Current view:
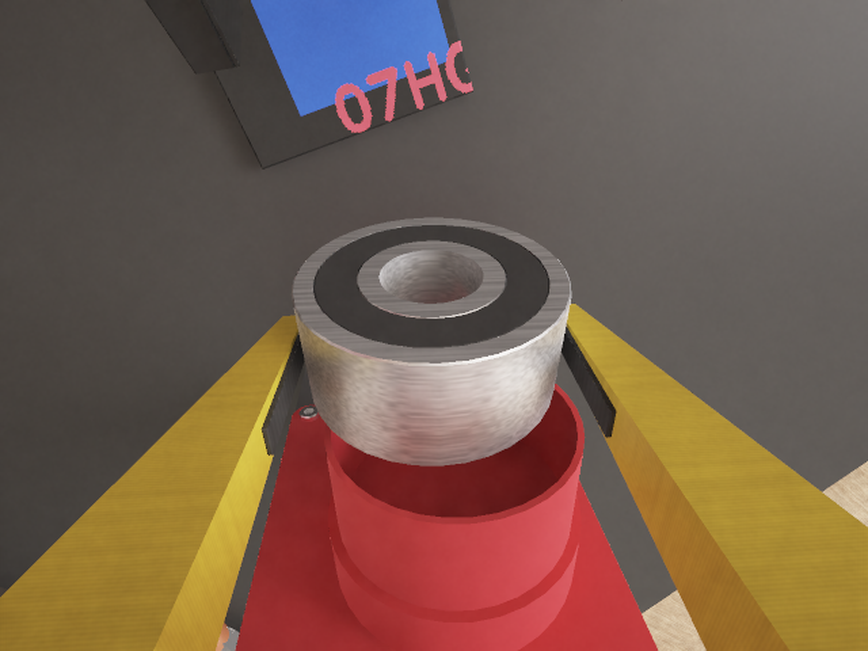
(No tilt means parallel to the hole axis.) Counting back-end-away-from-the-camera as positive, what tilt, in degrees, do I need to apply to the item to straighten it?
7 degrees
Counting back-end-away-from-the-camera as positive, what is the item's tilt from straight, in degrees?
-7 degrees
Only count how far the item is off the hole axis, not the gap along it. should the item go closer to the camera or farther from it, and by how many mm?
closer to the camera, 5 mm
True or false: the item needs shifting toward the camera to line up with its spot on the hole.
True
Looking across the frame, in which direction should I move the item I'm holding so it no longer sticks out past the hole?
To the right.
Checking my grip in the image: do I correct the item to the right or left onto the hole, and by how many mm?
Right, 4 mm
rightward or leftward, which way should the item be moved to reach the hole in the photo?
rightward
